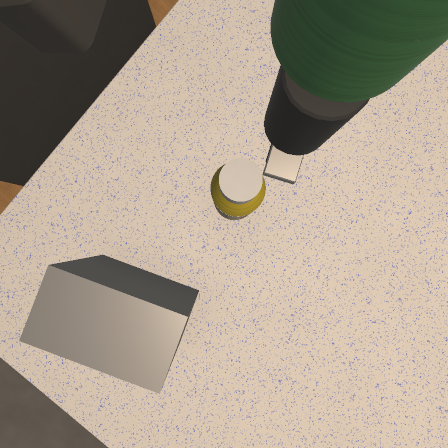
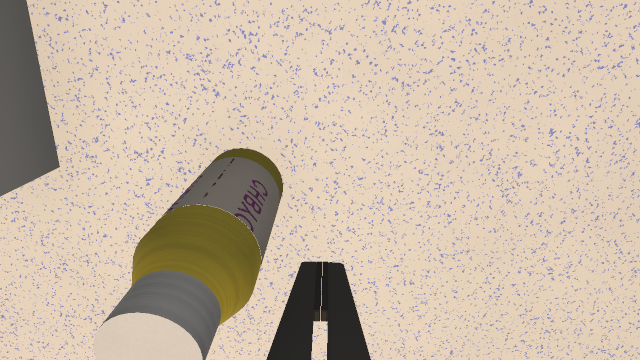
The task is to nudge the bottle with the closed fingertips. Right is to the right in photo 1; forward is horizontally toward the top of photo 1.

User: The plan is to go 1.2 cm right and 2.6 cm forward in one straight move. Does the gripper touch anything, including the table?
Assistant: No
